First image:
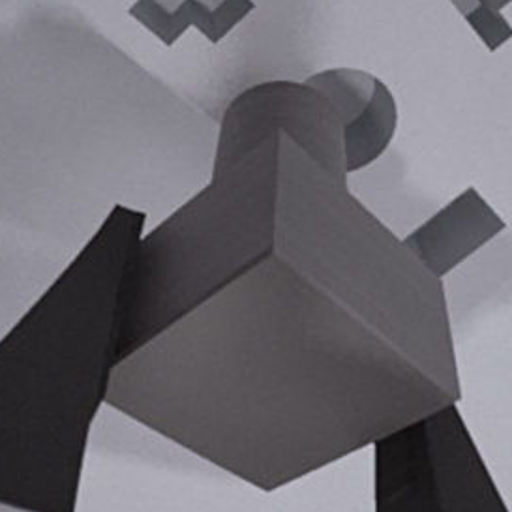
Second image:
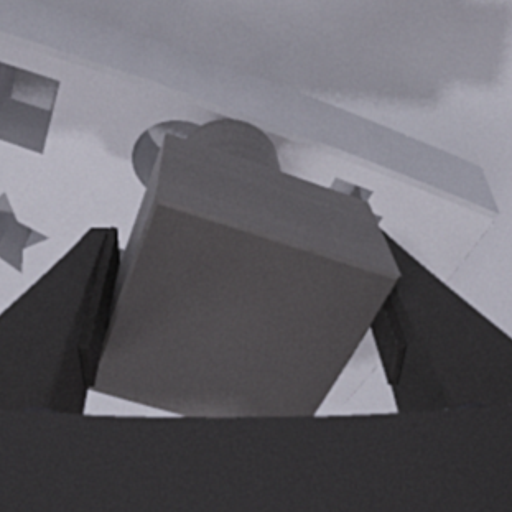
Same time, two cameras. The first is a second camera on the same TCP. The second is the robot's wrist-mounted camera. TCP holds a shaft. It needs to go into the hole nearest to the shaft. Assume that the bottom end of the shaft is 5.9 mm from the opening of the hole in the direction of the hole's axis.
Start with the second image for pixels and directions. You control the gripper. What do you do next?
Tilt the shaft's rear end 4 degrees left and 11 degrees to the far side, pivoting on its tip. Shift the shaft 0.009 m left and 0.005 m to the far side. Then slide it straight in.
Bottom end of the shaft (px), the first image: (282, 134)
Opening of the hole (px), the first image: (339, 122)
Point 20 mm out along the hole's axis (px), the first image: (365, 180)
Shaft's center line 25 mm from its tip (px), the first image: (276, 233)
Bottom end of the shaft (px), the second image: (227, 167)
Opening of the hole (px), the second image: (180, 163)
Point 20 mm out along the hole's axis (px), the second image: (165, 224)
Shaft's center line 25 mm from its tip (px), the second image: (230, 230)
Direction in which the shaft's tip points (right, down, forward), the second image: [0.01, -0.48, 0.88]
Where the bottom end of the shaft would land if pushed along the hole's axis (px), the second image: (229, 150)
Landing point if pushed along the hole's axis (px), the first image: (277, 119)

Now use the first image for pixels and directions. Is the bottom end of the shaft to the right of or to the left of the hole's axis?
Left
